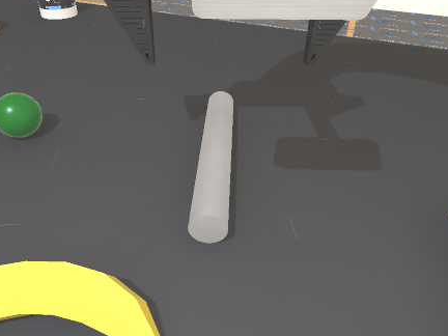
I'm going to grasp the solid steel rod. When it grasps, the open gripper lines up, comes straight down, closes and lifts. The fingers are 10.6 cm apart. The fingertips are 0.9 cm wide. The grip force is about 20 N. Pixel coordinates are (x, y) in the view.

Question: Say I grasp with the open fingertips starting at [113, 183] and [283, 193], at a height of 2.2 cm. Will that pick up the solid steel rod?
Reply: No
